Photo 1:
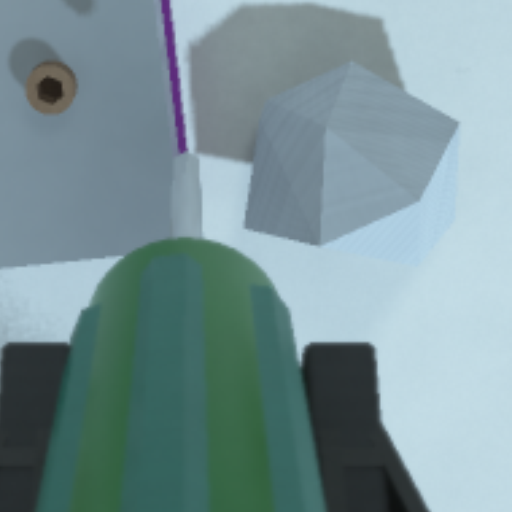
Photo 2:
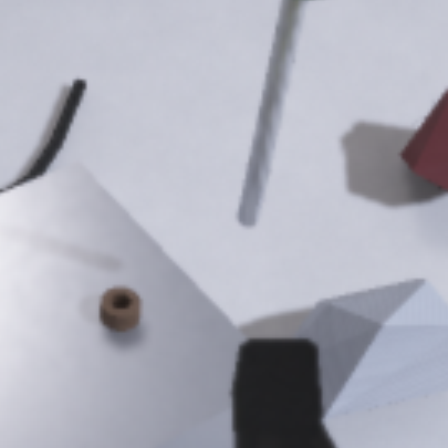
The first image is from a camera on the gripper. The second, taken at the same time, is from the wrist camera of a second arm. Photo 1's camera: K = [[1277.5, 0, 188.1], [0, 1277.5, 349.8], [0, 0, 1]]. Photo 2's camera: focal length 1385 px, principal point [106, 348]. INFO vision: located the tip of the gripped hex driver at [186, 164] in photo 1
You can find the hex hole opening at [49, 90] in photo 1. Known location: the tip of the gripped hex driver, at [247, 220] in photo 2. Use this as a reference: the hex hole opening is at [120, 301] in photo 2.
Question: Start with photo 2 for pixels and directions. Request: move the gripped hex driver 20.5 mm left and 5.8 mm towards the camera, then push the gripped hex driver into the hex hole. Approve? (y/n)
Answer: No. Swing the gripped hex driver's tail end 2° left and 2° away from the camera, pivoting on its tip. Turn it 7° counterclockwise, as seen from its tail end. Then make that move, and push it straight in.
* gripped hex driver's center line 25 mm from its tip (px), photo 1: [186, 227]
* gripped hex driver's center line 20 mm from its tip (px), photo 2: [266, 134]
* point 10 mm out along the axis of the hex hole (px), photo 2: [123, 262]
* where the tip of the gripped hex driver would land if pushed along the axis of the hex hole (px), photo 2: [236, 290]
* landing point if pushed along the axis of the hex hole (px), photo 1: [188, 135]

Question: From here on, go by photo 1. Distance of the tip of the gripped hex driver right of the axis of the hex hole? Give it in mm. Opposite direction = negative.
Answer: 20.3

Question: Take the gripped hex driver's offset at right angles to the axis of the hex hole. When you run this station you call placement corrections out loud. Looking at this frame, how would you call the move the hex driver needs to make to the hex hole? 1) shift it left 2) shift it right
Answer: 1

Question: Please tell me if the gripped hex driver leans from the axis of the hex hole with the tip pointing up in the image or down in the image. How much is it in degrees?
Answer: 3° up

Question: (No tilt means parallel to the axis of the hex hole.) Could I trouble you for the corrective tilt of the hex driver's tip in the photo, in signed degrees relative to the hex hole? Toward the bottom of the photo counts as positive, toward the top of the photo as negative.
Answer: +3°
